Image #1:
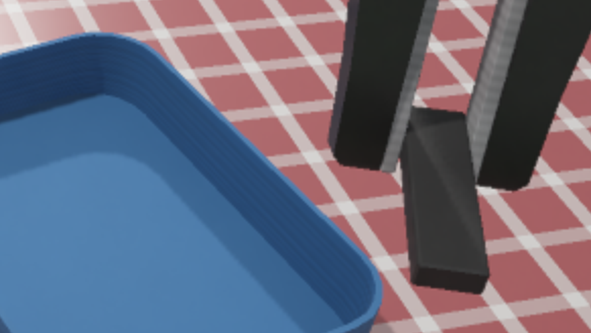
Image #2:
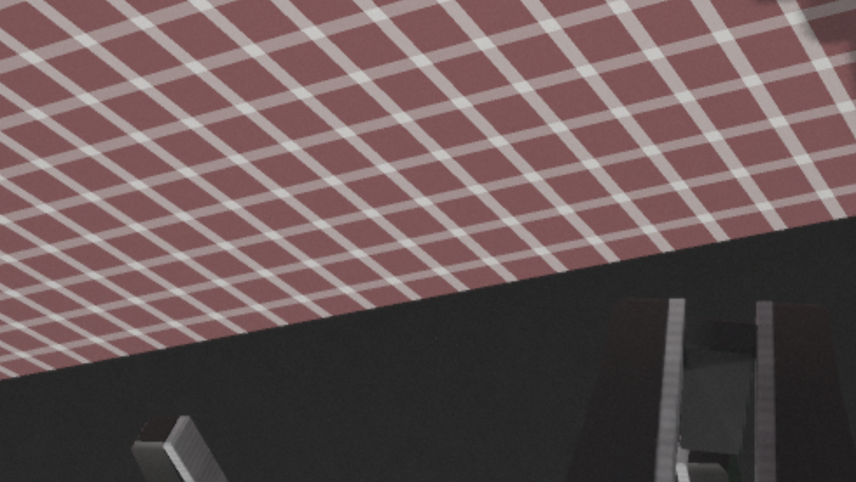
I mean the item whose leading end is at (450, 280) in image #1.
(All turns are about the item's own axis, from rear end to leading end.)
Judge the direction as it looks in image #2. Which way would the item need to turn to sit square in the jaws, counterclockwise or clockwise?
counterclockwise
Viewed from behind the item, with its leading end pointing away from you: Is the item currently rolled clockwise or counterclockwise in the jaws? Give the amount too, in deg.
clockwise, 2.9 degrees
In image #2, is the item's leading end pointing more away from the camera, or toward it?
away
